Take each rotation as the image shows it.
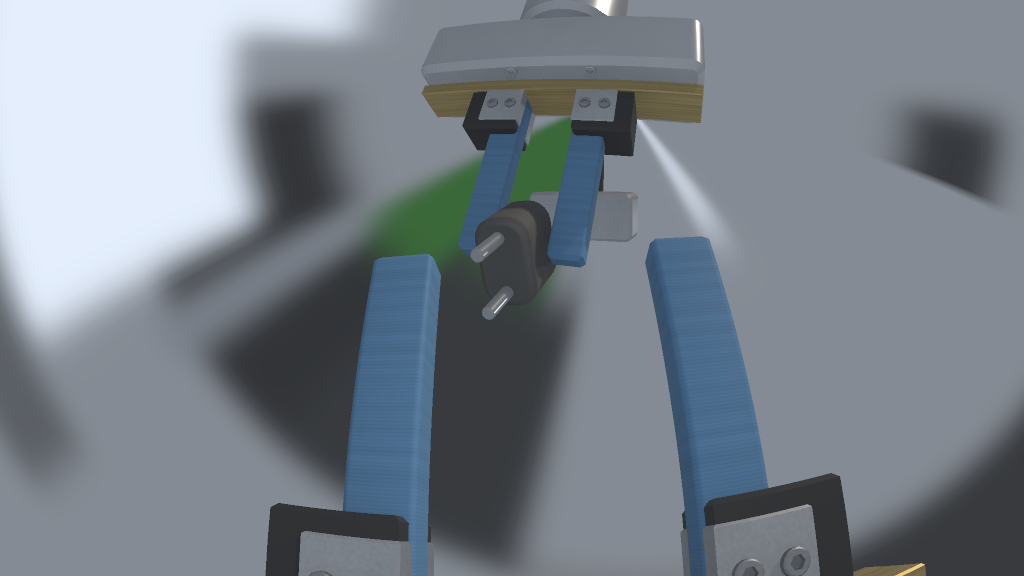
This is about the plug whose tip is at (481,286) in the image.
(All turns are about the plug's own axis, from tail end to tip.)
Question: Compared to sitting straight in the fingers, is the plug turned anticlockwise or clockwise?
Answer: Anticlockwise
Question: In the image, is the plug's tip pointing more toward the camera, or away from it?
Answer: Toward
